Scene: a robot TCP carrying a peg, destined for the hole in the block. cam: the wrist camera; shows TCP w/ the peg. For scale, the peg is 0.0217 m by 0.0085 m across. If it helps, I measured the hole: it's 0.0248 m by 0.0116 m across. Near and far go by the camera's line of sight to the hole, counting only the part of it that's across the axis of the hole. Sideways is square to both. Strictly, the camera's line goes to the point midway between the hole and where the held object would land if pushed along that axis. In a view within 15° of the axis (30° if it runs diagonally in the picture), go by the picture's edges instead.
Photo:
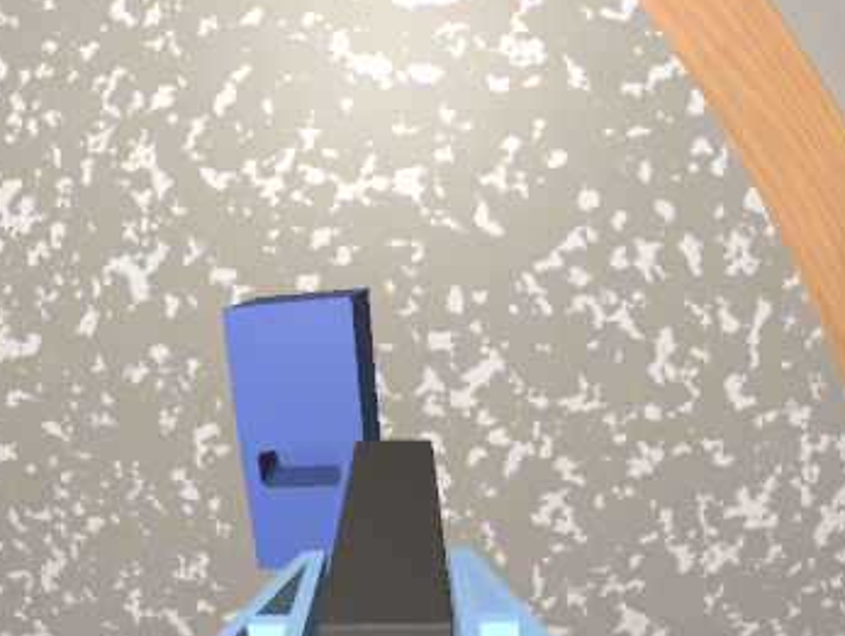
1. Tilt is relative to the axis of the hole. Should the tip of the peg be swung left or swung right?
It should be swung right.

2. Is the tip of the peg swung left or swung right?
It's swung left.

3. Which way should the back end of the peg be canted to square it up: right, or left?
It should be canted left.

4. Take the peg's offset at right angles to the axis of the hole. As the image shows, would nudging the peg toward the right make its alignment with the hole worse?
Yes

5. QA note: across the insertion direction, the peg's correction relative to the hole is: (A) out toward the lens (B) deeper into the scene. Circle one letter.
B

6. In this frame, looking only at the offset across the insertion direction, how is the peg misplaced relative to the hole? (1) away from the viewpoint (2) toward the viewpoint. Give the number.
2

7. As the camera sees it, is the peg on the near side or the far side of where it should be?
the near side
